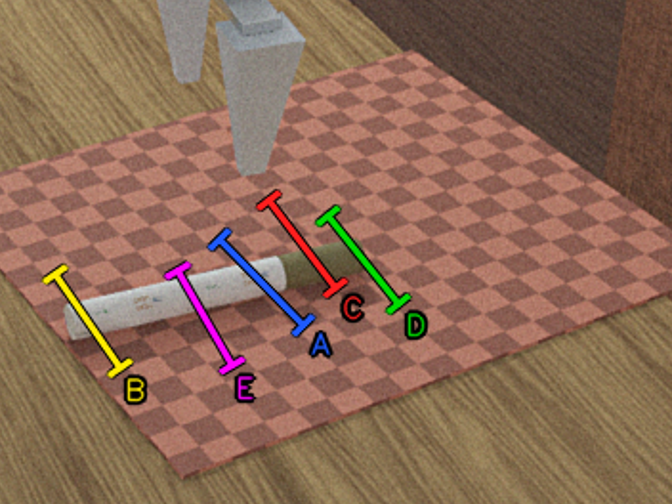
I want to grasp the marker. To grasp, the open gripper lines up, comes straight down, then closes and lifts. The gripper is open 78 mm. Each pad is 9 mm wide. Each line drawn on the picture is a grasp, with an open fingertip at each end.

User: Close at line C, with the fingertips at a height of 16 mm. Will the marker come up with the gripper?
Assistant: No
